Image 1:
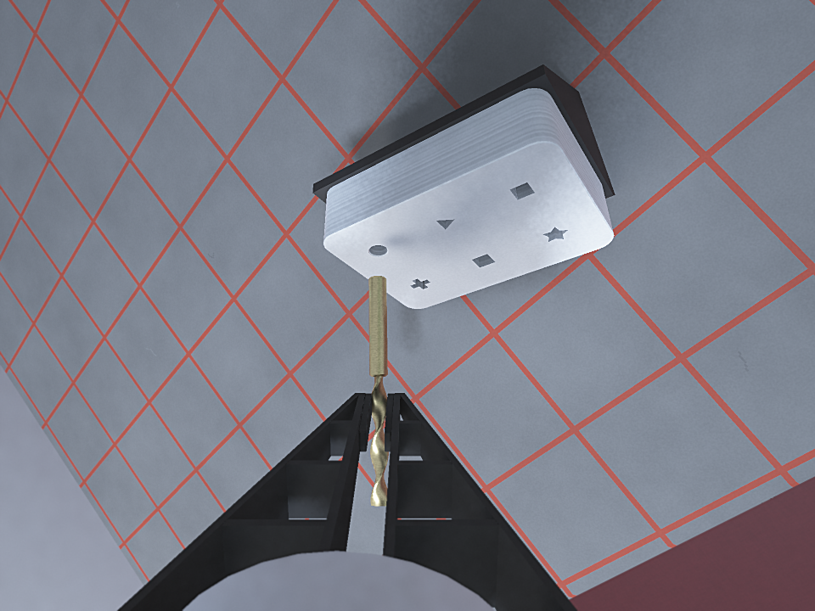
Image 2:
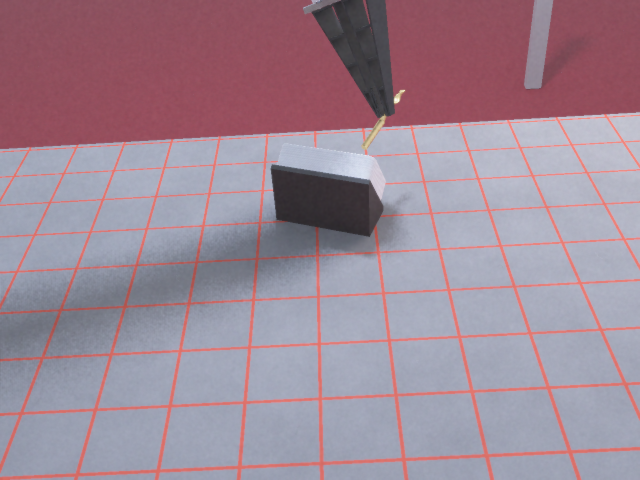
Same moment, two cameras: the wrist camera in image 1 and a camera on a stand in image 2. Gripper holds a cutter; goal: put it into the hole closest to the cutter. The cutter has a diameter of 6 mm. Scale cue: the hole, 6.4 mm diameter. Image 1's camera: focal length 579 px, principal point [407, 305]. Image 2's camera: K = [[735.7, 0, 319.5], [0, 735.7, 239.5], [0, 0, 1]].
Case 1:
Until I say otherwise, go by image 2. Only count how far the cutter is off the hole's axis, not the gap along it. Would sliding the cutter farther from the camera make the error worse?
No
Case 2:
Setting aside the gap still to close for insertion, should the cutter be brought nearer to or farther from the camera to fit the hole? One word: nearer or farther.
farther
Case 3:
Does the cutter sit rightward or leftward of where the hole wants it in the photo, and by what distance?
Leftward, 2 mm
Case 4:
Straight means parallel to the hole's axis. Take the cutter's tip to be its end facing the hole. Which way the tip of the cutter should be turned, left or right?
It should be turned to the right.
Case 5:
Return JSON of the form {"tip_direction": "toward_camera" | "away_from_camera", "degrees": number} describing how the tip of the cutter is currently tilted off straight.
{"tip_direction": "toward_camera", "degrees": 14}
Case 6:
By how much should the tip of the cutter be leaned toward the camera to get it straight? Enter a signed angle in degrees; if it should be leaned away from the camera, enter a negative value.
-14°
